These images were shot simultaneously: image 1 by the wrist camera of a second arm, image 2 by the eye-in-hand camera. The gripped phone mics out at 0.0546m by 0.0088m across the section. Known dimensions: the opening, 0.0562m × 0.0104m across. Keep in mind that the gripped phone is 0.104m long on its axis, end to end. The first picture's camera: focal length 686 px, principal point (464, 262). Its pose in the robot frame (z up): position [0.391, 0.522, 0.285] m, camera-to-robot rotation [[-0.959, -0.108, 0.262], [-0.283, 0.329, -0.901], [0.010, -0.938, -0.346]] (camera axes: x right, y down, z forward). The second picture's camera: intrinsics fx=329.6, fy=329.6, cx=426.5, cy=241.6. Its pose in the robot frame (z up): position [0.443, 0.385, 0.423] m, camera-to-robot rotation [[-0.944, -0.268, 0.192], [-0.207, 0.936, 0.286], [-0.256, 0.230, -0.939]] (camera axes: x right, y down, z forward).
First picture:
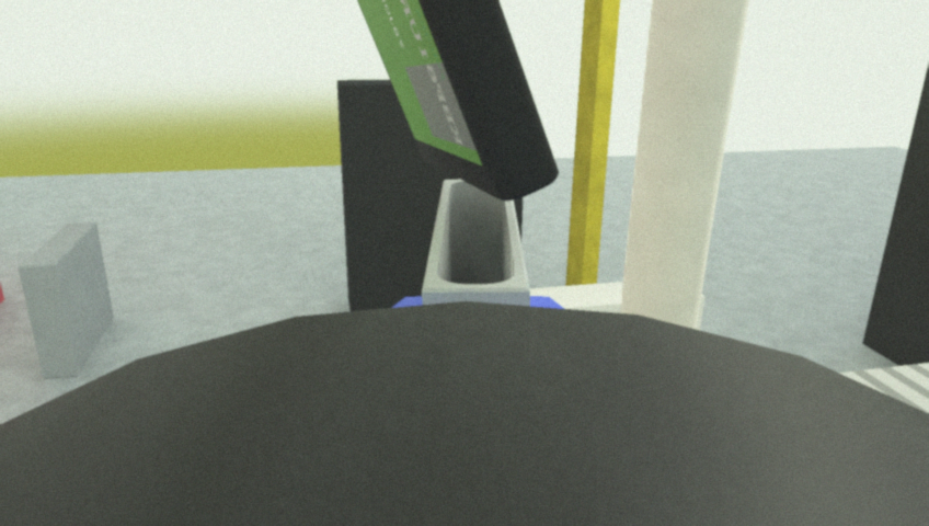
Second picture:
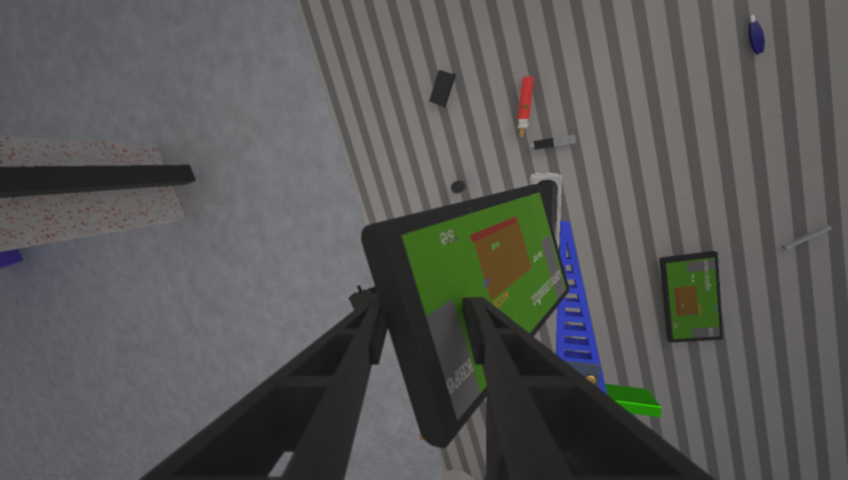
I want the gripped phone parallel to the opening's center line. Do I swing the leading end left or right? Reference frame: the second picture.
left

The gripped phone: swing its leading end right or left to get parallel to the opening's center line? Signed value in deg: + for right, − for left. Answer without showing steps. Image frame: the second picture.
-20

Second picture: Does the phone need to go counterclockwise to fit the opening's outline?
No

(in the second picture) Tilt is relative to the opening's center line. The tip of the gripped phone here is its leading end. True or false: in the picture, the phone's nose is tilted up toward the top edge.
True

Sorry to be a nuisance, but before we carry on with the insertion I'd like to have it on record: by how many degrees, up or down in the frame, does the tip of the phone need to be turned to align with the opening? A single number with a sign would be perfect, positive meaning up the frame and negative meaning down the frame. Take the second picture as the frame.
-2°

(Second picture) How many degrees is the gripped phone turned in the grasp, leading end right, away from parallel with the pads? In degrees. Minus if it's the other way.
+37

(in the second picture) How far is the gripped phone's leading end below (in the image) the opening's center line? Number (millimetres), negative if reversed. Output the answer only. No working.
-0.3

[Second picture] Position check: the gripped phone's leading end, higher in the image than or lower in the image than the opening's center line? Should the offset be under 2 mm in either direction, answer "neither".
neither

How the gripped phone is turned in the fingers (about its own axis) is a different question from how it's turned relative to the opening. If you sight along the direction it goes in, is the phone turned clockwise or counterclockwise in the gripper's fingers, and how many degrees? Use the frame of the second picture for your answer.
Counterclockwise, 21 degrees
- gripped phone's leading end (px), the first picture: (478, 167)
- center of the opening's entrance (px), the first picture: (476, 220)
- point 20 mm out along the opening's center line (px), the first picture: (475, 97)
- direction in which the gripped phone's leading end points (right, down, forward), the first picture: [0.36, 0.87, 0.33]
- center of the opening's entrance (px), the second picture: (544, 236)
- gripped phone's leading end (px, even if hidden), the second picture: (546, 240)
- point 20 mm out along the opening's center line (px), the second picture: (547, 246)
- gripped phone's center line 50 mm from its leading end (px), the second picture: (502, 270)
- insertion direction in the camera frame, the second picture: [0.28, -0.23, 0.93]
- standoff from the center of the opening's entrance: 8.9 mm
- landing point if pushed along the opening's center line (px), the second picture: (545, 236)
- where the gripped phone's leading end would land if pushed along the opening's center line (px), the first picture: (478, 220)
